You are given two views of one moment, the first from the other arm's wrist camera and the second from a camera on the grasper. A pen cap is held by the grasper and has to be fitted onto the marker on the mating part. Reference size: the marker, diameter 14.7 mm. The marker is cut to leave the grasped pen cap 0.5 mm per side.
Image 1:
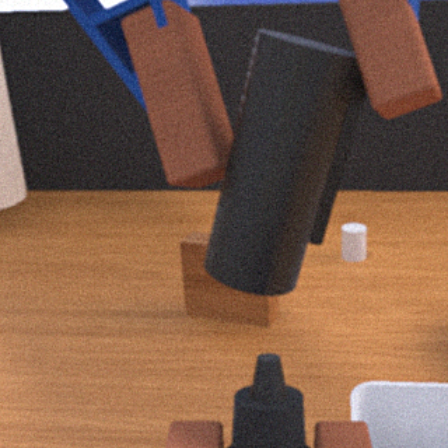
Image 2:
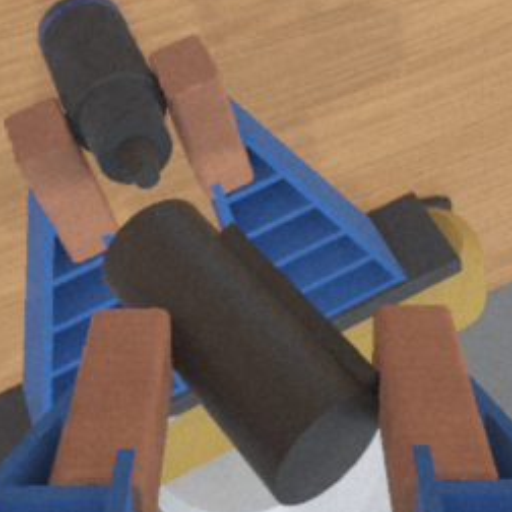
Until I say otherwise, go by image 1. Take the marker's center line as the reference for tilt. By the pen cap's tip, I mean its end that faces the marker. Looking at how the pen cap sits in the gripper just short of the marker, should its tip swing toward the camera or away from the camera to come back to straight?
Its tip should swing 9° toward the camera.

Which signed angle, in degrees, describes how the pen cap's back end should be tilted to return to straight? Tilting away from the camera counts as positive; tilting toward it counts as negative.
+9°

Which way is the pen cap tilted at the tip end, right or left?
Left

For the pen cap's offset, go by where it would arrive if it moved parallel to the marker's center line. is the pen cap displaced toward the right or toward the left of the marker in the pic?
toward the left

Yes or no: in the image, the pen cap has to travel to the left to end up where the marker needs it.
No

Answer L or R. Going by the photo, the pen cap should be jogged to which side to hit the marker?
R
